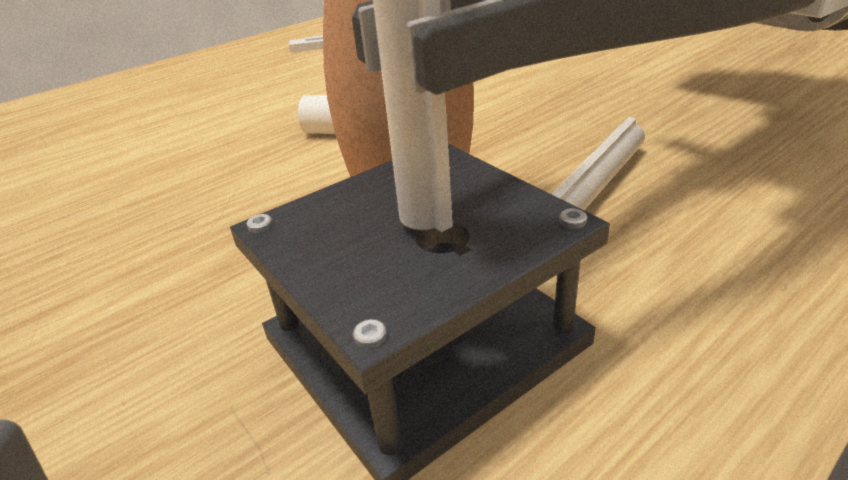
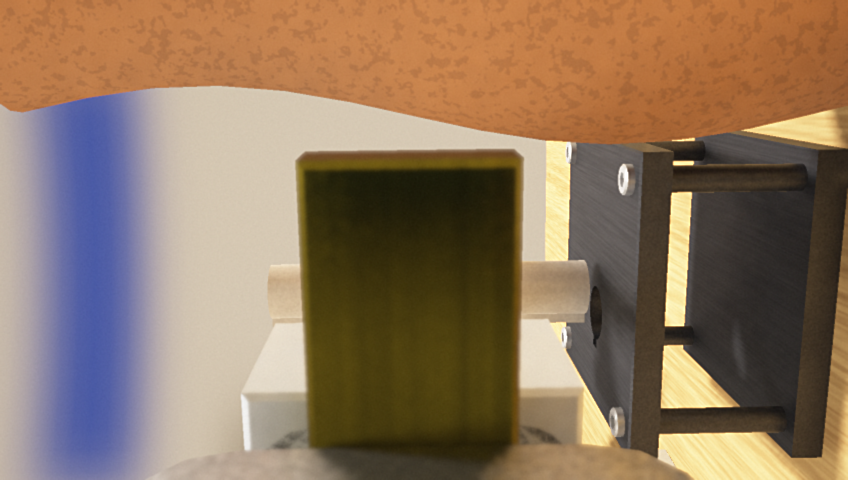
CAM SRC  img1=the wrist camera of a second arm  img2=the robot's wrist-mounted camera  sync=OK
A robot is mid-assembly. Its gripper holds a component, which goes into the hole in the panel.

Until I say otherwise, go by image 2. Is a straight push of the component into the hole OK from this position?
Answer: Not yet. Move the component 6 mm toward the bottom of the picture and 2 mm to the far side. Then push it straight in.
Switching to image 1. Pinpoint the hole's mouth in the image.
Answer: [442, 237]
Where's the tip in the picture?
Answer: [425, 214]
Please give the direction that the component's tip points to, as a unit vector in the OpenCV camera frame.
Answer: [0.08, 0.81, 0.58]
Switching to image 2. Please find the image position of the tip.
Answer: [584, 286]
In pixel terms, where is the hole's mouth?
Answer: [595, 312]
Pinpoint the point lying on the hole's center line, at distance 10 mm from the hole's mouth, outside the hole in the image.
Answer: [550, 313]
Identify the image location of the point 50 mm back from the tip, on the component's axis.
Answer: [352, 290]
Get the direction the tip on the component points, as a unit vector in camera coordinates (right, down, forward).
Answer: [1.00, -0.01, 0.02]
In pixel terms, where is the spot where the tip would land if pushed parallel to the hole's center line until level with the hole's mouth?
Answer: [596, 286]
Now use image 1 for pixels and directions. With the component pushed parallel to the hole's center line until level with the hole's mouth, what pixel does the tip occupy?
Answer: [426, 225]
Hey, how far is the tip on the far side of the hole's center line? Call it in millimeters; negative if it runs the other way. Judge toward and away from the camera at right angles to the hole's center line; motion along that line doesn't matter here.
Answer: 5
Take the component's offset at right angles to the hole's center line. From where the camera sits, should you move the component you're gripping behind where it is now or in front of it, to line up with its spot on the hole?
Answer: In front
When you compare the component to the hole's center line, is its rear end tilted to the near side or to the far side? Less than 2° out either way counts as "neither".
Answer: neither
